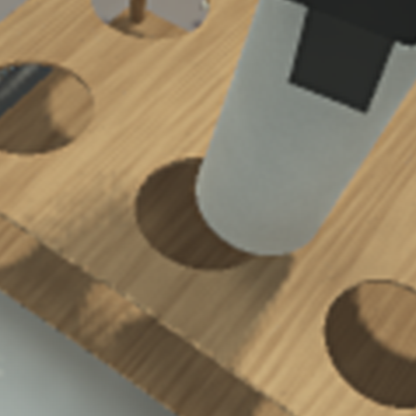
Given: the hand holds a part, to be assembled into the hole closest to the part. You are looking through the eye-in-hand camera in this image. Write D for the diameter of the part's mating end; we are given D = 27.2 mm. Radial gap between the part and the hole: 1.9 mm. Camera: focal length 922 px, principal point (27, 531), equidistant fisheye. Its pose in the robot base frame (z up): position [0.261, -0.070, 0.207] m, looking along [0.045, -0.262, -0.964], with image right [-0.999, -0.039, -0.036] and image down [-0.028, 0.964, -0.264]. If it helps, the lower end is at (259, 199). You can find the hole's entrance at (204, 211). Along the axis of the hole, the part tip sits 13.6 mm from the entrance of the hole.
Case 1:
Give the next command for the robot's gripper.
Swing the part's back end 4 degrees to the left and 6 degrees away from the viewer, pivoting on its lower end. Move the part 0.0108 m to the left and 0.0027 m away from the viewer. Then push it straight in.

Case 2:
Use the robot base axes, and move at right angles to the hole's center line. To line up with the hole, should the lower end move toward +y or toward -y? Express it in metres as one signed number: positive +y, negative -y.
-0.0055

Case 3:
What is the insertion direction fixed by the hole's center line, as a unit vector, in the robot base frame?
[0.00, 0.00, -1.00]

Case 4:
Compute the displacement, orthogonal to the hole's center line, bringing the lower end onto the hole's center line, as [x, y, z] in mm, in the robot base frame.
[9.6, -5.5, 0.0]

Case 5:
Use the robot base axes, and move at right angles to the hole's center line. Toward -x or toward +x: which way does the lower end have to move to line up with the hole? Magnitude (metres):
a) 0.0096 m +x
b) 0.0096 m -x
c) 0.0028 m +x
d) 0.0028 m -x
a
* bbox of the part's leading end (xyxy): [201, 149, 315, 251]
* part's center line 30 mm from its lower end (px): (298, 121)
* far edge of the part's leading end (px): (271, 153)
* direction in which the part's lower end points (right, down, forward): [-0.01, 0.14, 0.99]
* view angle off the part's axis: 32 degrees
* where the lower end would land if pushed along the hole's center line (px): (248, 234)
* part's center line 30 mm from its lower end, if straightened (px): (288, 105)
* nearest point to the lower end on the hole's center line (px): (212, 175)
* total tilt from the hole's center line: 7 degrees
